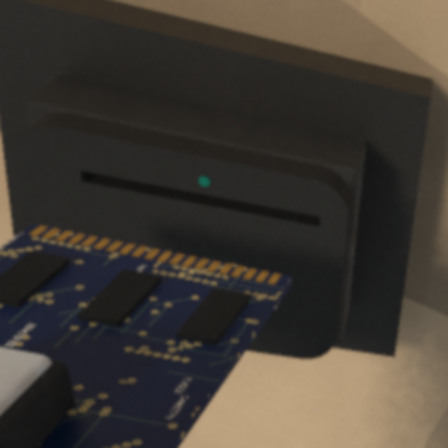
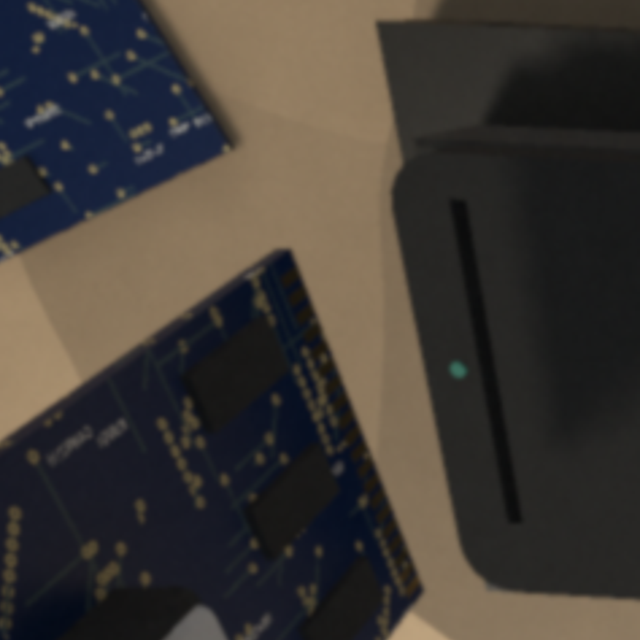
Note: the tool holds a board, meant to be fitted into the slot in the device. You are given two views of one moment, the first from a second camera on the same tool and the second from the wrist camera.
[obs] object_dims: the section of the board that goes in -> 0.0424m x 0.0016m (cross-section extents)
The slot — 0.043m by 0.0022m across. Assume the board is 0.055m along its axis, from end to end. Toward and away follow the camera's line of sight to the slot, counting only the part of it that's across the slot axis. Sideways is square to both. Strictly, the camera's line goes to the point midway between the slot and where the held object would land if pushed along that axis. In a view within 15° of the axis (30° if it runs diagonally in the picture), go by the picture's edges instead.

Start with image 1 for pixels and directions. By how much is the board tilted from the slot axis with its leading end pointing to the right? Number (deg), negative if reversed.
+7
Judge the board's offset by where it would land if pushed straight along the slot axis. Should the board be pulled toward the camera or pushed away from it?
pushed
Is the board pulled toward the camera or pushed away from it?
pulled
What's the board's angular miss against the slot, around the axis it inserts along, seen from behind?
3 degrees counterclockwise
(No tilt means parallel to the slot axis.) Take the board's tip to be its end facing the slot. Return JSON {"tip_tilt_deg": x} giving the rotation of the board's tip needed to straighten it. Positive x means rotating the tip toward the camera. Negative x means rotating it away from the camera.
{"tip_tilt_deg": -7}
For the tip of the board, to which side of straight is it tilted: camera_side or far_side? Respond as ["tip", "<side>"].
["tip", "camera_side"]
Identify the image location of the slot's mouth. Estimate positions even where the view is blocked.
(204, 199)
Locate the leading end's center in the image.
(165, 254)
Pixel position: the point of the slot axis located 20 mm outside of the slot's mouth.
(178, 241)
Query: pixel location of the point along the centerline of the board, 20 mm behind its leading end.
(108, 311)
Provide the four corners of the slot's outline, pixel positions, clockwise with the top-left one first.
(80, 170), (320, 216), (319, 226), (81, 181)
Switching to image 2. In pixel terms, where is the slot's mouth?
(488, 370)
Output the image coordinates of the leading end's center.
(357, 433)
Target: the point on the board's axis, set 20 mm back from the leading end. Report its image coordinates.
(271, 520)
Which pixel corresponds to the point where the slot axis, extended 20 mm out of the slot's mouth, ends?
(411, 412)
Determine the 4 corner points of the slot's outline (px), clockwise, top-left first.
(448, 198), (466, 199), (523, 524), (507, 523)
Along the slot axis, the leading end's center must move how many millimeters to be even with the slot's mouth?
28.8 mm
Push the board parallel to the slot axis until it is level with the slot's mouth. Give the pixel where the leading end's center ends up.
(475, 370)
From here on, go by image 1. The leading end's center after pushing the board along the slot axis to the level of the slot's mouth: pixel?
(204, 191)
